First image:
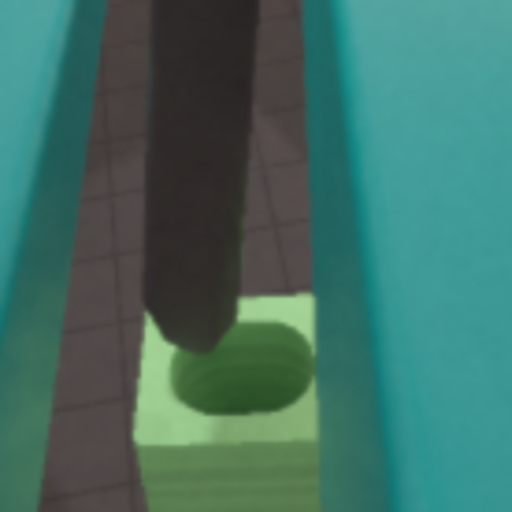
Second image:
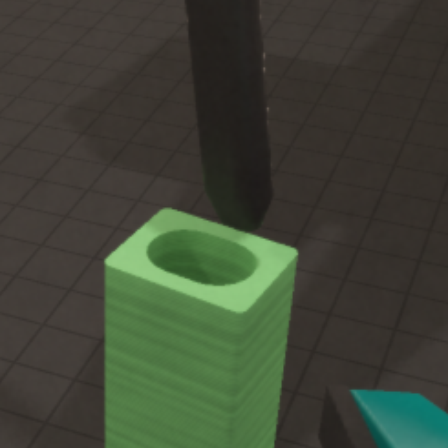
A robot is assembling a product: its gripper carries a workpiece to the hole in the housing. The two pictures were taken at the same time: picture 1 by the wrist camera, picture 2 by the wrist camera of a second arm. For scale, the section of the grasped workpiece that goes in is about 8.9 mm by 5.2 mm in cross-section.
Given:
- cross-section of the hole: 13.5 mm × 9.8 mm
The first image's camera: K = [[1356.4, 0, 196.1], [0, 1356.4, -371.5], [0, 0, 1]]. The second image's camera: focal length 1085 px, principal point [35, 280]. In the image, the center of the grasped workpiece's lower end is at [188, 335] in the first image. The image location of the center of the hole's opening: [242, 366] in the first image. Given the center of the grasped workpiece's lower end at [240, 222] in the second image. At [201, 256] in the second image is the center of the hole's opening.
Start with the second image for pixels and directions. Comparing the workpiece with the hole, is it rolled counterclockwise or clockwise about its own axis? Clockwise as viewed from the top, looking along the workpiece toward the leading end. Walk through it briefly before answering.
Across its leading end, its midline runs from [230, 227] to [251, 217]
Matched to the hole, that would run from [234, 228] to [247, 216]
So it's rolled about 21° clockwise
Answer: Clockwise

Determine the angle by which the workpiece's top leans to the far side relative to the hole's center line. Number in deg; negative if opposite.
5

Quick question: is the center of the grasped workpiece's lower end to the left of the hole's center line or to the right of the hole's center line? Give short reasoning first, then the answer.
Leading end at [240, 222], hole at [201, 256]
Gap along the axis ≈ 5.6 mm
Pushed straight in, it lands at [237, 262]
Its miss has a component of 36.7 px right
Scale that way ≈ 8.52 px/mm
Offset = 36.7 / 8.52 = 4.3 mm
Answer: Right

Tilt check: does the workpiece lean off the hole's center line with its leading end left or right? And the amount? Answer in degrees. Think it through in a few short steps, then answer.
Leading end at [240, 222]
20 mm back along its center line: [226, 57]
If it were straight, that would be at [254, 62]
The difference has a component of 27.8 px left
At about 9.63 px/mm, that's 27.8 / 9.63 = 2.9 mm
Its top leans asin(2.9 / 20) = 8° that way, so its leading end points right
Answer: 8° right
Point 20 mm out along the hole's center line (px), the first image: [215, 197]
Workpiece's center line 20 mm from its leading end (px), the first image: [196, 161]
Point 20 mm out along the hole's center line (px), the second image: [210, 106]
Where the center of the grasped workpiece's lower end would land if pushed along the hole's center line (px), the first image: [196, 380]
